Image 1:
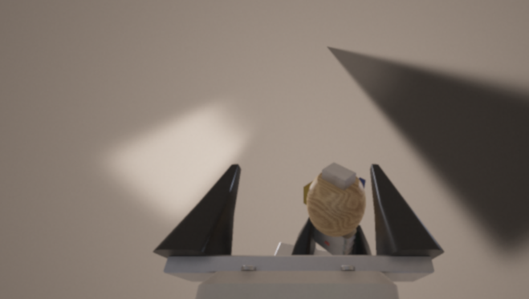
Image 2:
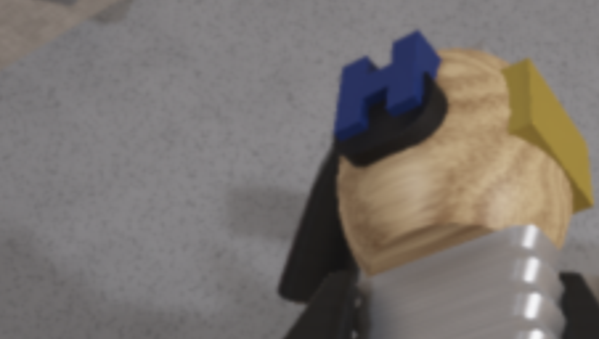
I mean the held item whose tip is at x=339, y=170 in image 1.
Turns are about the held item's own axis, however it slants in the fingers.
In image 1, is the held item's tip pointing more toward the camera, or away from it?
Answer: toward
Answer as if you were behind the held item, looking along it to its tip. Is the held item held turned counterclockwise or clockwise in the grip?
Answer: counterclockwise
